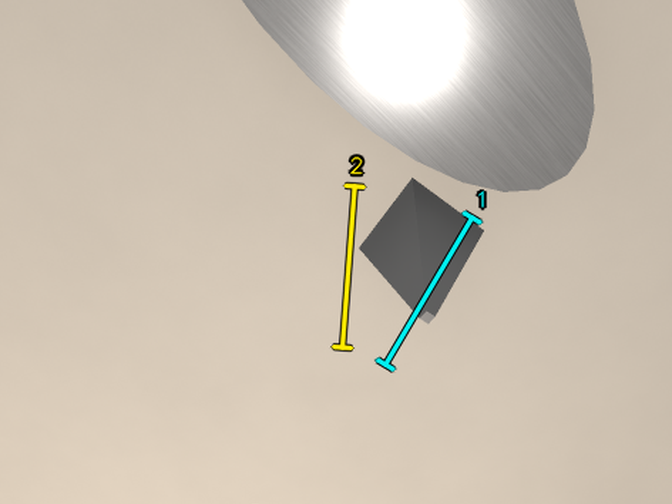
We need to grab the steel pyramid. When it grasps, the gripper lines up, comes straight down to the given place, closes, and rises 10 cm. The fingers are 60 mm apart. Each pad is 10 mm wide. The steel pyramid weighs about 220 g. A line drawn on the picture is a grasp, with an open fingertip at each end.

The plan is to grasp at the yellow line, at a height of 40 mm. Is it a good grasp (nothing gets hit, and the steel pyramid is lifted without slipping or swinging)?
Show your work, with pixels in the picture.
Open fingertips: [342, 347] and [354, 186]
Way in: clear.
Between the pads: nothing. They close 12 mm to the side of it.
Answer: No.
